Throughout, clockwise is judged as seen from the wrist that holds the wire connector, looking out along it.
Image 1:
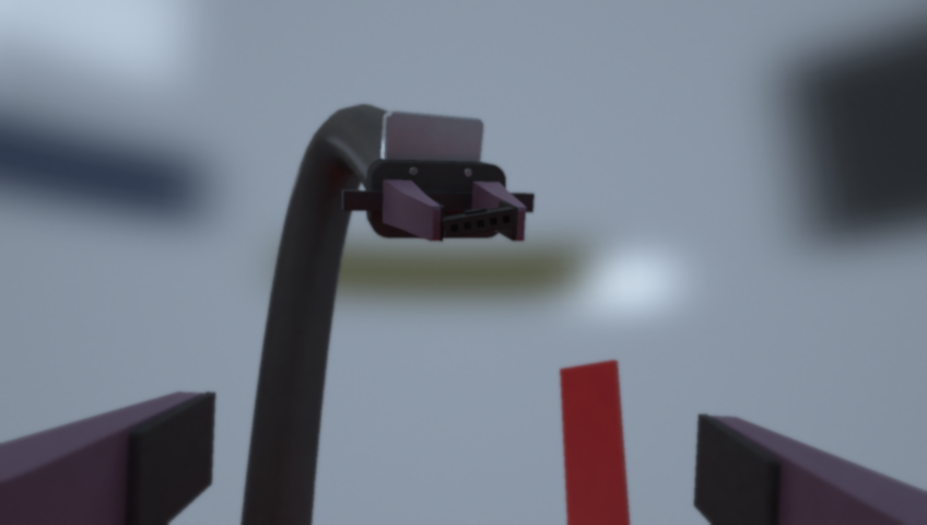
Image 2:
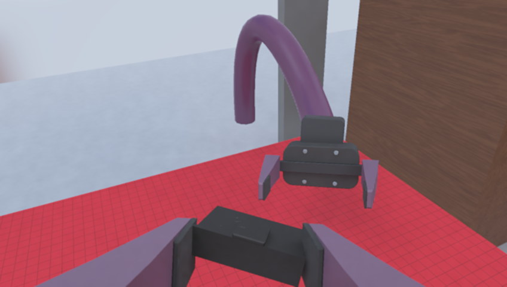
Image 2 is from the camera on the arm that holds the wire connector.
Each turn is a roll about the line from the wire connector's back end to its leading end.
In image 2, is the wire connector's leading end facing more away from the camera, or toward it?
away
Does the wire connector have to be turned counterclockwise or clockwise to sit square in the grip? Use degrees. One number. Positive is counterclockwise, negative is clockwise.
10.5
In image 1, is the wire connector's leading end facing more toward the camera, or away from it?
toward
